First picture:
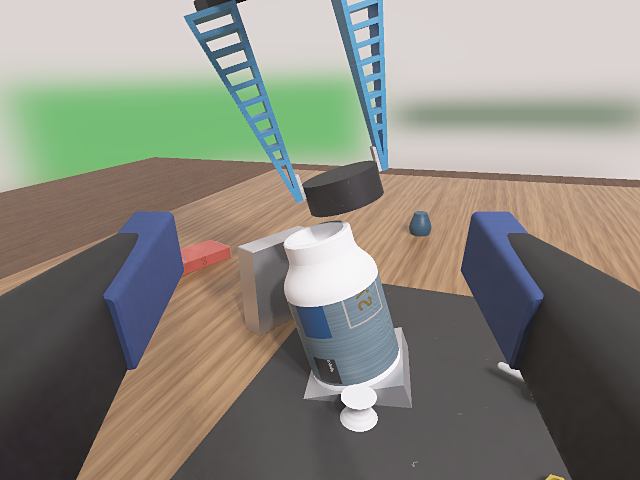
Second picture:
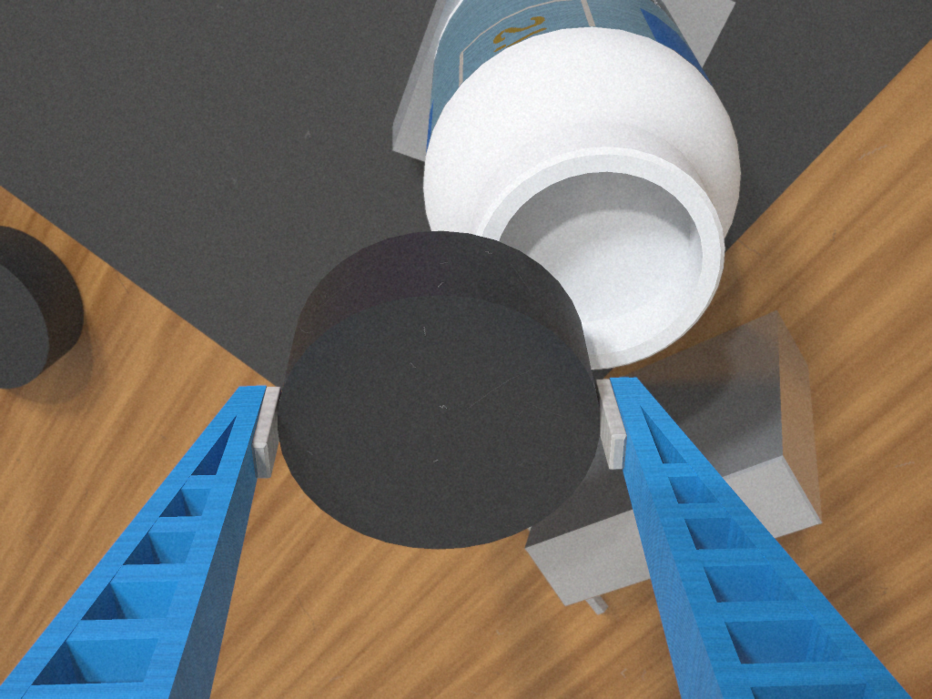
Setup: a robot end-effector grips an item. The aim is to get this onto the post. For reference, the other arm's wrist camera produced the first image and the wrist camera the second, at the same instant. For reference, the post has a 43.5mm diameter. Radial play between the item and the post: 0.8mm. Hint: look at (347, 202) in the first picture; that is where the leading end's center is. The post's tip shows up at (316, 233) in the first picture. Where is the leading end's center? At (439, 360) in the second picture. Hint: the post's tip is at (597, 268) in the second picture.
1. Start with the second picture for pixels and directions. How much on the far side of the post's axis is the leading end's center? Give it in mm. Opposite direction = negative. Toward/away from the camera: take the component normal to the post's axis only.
10.3
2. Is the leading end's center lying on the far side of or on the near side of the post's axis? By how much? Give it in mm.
10.3 mm to the far side
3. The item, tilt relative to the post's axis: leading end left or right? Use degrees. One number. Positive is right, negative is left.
-1
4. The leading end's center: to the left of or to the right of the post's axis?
Left
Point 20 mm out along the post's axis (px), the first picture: (306, 203)
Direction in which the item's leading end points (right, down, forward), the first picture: [0.31, 0.90, 0.30]
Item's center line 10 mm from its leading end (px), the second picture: (439, 395)
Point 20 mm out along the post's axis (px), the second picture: (611, 331)
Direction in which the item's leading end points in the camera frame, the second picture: [-0.02, -0.56, 0.83]
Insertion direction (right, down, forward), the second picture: [0.00, -0.56, 0.83]
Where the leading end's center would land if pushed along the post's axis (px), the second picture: (441, 331)
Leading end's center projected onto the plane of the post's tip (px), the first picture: (350, 215)
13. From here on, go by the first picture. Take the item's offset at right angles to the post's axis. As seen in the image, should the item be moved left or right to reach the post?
Left
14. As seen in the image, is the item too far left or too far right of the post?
Too far right
